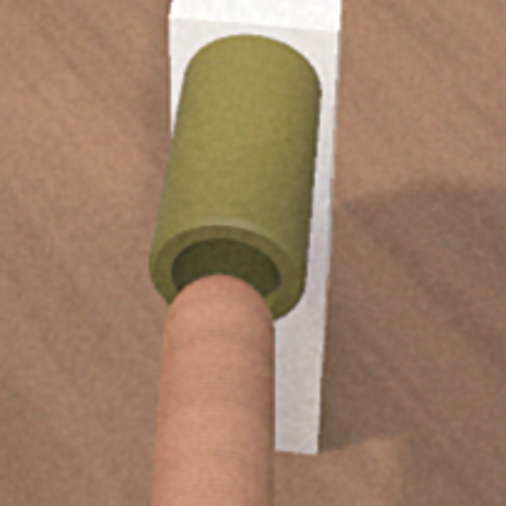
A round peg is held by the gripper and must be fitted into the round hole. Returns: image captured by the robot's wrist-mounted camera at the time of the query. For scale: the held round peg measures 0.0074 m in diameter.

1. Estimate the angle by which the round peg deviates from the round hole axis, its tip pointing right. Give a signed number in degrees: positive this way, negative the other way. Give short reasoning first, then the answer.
Tip at (221, 290)
10 mm back along its center line: (216, 418)
If it were straight, that would be at (203, 420)
The difference has a component of 12.0 px right
At about 15.88 px/mm, that's 12.0 / 15.88 = 0.8 mm
Its tail end leans asin(0.8 / 10) = 5° that way, so its tip points left
Final answer: -5

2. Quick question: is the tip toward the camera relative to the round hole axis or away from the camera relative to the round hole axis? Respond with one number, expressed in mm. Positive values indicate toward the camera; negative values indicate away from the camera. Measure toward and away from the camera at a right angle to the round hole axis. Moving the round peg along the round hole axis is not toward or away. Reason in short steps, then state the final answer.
Tip at (221, 290), round hole at (226, 278)
Gap along the axis ≈ 0.2 mm
Pushed straight in, it lands at (222, 287)
Its miss has a component of 10.1 px away from the camera
Scale that way ≈ 10.11 px/mm
Offset = 10.1 / 10.11 = 1.0 mm
Final answer: -1.0

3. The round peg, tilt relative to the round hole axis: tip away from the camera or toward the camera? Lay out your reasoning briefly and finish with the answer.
If it were straight, the round peg would be seen about 50° from end-on
It's seen about 48° from end-on
Its tail end leans 50 - 48 = 2° toward the camera, so its tip points away from the camera
Final answer: Away
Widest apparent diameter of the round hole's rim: 112 px
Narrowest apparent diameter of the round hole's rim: 77 px
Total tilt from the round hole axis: 5°
